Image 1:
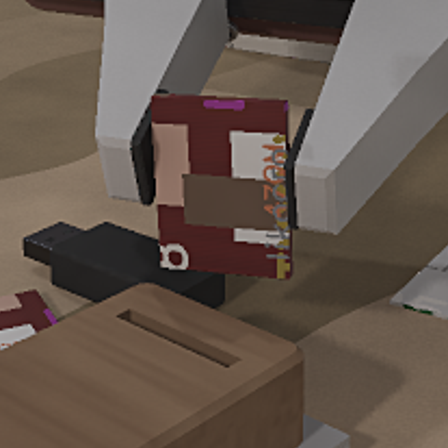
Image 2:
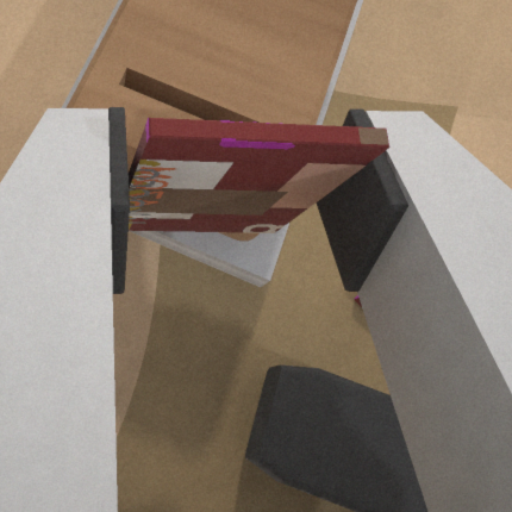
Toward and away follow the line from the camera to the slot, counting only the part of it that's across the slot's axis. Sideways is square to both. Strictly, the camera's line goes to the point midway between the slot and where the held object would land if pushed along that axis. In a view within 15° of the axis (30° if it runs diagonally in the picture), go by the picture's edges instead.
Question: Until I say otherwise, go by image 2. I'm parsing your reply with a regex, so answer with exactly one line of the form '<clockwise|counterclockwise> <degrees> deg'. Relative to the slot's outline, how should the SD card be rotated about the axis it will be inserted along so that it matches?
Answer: clockwise 24 deg

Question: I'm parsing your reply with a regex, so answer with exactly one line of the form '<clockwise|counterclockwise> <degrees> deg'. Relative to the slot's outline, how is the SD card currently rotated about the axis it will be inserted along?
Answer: counterclockwise 24 deg

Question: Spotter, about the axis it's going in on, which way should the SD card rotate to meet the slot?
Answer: Clockwise

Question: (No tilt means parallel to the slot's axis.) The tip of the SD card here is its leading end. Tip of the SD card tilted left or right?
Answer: Left

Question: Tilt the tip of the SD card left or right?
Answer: Right

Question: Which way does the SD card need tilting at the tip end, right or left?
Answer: Right

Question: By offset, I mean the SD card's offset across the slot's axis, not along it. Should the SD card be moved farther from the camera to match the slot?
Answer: Yes

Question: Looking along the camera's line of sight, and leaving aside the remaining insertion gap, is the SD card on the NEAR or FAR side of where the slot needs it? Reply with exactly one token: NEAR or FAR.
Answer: NEAR

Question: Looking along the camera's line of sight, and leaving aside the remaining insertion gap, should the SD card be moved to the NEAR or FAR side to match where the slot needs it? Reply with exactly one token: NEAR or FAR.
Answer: FAR
